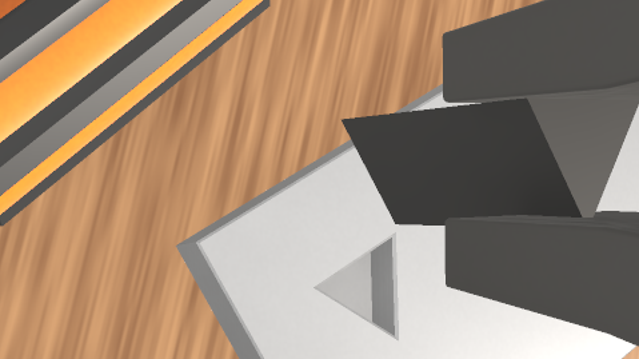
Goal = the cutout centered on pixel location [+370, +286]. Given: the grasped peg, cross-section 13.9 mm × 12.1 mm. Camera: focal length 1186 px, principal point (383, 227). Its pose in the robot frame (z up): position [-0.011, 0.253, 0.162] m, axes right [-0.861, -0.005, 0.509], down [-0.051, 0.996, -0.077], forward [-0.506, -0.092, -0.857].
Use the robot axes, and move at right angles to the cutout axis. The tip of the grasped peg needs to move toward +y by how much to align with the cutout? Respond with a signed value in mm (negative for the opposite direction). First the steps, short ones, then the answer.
Move toward the bottom of the picture ≈ 16.5 mm, along [-0.18, 0.98, 0.00]
Move away from the viewer ≈ 16.1 mm, along [-0.98, -0.18, 0.00]
y: 16.5 × 0.98 + 16.1 × -0.18 = 13.3 mm
Answer: 13.3
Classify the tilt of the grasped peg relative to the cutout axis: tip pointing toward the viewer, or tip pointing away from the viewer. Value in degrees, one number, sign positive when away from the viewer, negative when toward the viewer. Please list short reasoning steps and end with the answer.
Tip at (393, 154)
30 mm back along its center line: (567, 143)
If it were straight, that would be at (559, 113)
The difference has a component of 5.0 px away from the viewer
At about 8.25 px/mm, that's 5.0 / 8.25 = 0.6 mm
Its tail end leans asin(0.6 / 30) = 1° that way, so its tip points toward the viewer
Answer: -1
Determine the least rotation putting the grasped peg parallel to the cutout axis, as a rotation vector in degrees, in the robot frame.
[5, 2, 0]
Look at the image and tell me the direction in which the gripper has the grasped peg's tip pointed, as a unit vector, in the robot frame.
[0.04, -0.09, -0.99]
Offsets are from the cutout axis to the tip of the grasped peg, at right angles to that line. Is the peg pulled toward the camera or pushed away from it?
pulled
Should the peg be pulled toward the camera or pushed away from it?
pushed
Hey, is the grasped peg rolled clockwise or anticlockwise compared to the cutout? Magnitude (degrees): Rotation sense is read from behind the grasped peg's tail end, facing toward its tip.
27° clockwise
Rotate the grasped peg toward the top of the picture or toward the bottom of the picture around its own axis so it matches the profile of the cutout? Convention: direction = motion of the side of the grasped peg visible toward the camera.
down
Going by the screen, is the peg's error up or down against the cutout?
The error is up on the screen.
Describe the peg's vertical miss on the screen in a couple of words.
Too far up
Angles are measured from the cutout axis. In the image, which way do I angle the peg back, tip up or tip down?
Tip down
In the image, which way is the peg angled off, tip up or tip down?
Tip up
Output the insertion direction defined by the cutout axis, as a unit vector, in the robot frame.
[0.00, 0.00, -1.00]
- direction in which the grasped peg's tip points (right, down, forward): [-0.54, -0.02, 0.84]
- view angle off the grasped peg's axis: 33°
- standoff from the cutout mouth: 37.9 mm
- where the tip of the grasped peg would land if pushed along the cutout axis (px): (256, 189)
